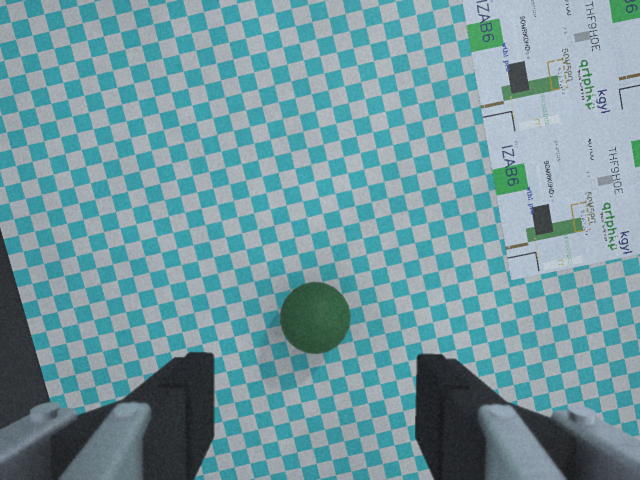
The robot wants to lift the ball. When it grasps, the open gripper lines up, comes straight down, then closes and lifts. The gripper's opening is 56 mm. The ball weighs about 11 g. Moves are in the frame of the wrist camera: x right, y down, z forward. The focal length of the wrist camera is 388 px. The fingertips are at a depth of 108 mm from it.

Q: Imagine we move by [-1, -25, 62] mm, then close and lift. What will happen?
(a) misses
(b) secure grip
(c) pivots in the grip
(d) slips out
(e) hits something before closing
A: d

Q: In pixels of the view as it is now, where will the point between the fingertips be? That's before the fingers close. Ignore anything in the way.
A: [314, 283]

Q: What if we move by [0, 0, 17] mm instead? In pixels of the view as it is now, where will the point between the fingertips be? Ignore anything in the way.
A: [315, 375]

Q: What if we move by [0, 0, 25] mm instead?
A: [316, 366]

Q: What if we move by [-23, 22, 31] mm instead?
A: [252, 421]

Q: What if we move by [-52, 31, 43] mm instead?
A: [182, 431]
